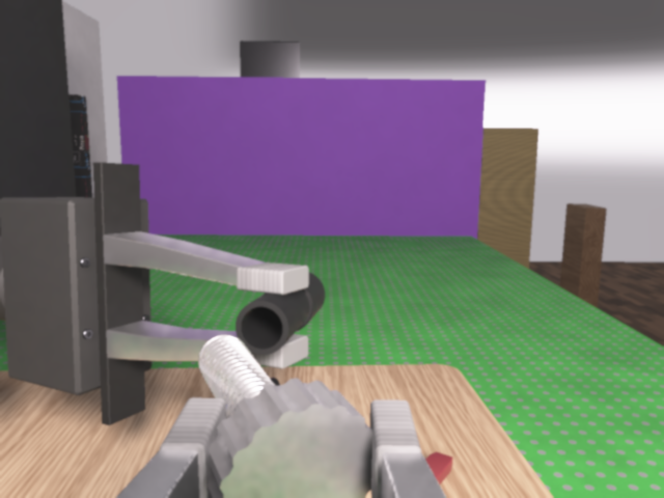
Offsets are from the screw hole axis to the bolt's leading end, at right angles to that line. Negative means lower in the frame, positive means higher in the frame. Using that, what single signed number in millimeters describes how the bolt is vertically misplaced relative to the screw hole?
-1.8 mm
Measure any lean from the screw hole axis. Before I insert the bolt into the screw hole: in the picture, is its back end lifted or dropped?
Dropped
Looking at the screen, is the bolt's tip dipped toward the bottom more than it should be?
No
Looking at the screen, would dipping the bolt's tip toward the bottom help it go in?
Yes
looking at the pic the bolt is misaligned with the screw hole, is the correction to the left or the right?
to the right
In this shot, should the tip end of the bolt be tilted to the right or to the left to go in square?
It should be tilted to the right.
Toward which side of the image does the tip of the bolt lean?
Left
